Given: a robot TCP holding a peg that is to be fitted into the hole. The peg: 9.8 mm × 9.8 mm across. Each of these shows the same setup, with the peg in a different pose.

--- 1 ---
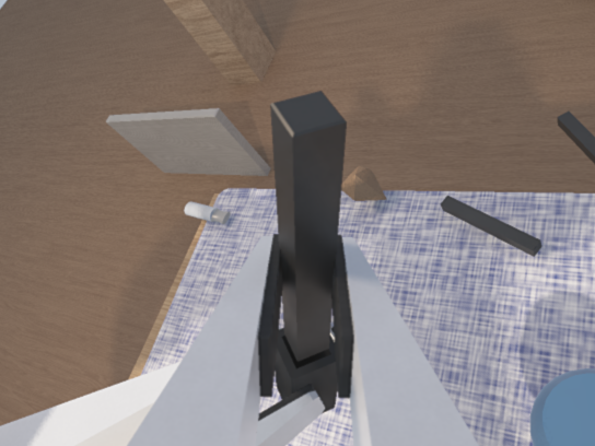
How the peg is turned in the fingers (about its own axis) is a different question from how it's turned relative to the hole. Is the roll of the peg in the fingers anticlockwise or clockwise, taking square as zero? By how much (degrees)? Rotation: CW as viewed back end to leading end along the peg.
25° anticlockwise
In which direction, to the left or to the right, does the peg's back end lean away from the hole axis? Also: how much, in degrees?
0°
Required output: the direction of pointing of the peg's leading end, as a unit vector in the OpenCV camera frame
[-0.01, 0.66, 0.75]

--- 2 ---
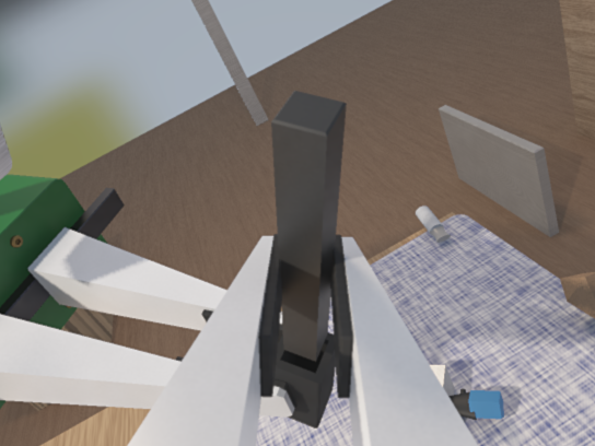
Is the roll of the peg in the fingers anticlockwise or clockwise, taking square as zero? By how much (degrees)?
21° clockwise
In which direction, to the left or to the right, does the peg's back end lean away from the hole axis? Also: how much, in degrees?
0°
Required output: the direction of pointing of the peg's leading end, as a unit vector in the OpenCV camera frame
[-0.01, 0.66, 0.75]

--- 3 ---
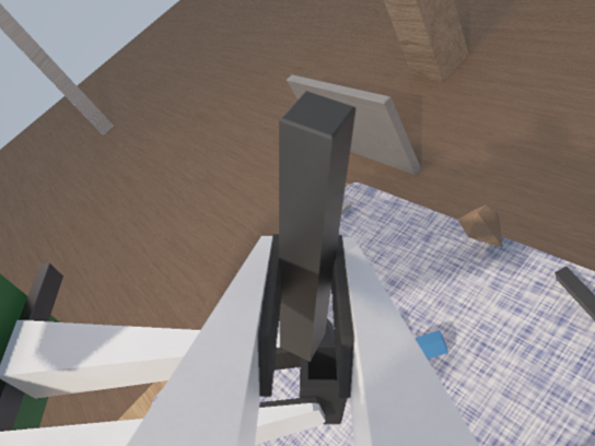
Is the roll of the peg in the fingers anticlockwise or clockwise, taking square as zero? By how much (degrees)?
26° clockwise
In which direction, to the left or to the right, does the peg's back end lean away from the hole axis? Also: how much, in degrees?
1° right
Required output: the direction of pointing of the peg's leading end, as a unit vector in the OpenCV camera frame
[-0.04, 0.65, 0.75]
